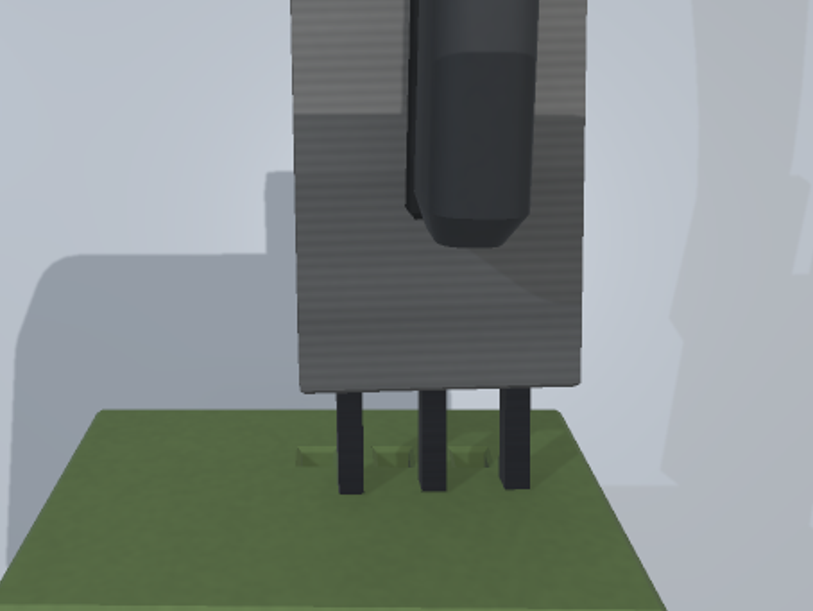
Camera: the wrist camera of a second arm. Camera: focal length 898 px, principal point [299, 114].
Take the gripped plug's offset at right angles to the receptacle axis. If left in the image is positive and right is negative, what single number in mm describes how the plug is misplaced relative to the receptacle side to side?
-2.5 mm
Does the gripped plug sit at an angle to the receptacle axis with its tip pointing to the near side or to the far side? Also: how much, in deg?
Near side, 1°
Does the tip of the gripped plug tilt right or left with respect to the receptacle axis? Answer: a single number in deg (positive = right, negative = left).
0
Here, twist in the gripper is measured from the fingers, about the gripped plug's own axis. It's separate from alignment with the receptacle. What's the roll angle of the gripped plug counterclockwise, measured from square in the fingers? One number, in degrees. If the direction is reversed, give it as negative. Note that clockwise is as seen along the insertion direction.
0
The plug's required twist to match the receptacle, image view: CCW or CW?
CW
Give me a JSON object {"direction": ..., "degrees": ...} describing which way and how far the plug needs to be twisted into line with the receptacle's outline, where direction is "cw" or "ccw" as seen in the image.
{"direction": "cw", "degrees": 3}
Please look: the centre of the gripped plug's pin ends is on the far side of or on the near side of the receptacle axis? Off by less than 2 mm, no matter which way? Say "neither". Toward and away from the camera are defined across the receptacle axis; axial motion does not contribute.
Near side
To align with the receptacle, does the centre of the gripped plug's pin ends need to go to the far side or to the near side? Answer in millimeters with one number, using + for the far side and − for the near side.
+3.6
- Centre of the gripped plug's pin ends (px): [432, 485]
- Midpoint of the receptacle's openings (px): [393, 456]
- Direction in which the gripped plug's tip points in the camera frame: [0.02, 0.99, 0.12]
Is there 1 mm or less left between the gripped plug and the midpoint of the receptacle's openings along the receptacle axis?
Yes
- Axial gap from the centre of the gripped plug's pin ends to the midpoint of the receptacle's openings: 0.2 mm
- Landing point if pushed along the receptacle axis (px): [432, 487]
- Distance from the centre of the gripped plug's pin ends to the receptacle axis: 4.4 mm
